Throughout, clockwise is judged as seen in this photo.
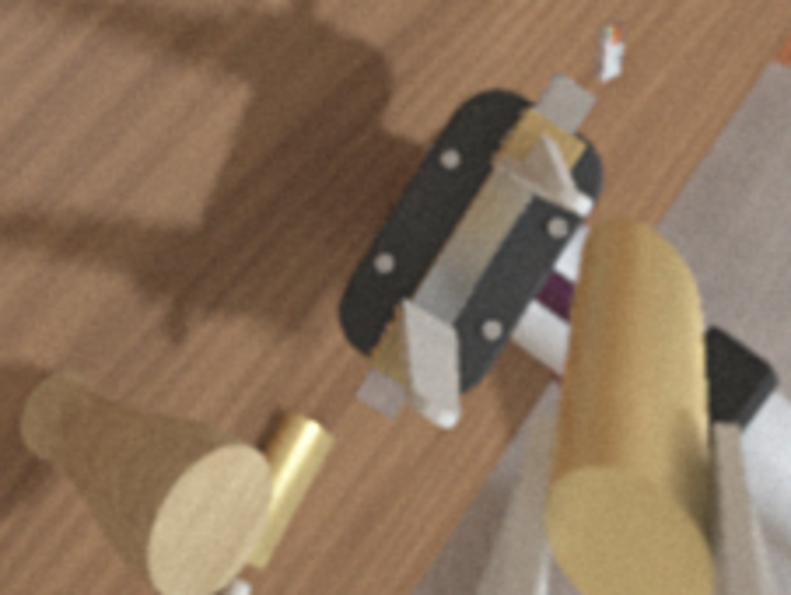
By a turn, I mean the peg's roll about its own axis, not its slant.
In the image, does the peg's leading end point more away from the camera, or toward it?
away
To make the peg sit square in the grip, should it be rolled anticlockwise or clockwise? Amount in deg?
clockwise, 26°
